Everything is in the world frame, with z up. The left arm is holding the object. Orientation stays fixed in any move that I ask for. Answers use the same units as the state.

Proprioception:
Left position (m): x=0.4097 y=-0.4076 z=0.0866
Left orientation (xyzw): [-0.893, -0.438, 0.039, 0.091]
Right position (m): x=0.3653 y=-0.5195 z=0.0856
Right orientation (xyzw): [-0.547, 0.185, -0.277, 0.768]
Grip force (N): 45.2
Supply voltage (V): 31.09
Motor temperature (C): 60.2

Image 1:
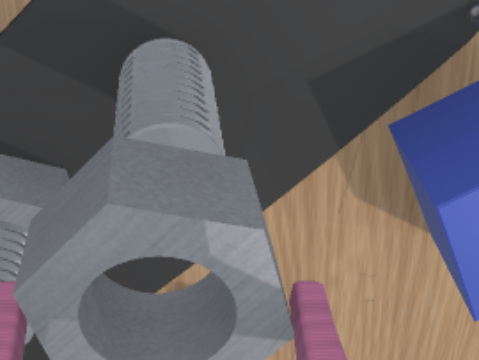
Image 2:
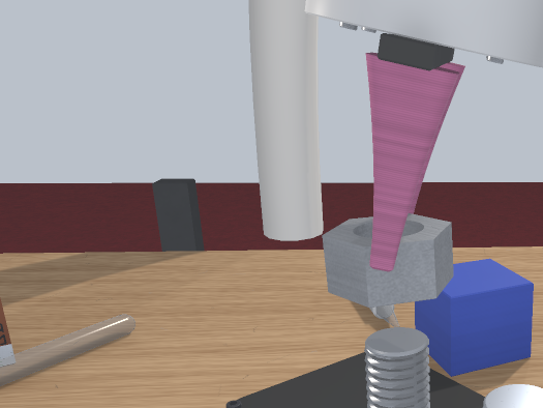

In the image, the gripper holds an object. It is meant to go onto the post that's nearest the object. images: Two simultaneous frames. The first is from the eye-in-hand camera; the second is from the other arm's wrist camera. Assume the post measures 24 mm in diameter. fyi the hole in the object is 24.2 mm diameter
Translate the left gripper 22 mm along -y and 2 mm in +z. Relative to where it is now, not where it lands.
x=0.0000 y=-0.0220 z=0.0020
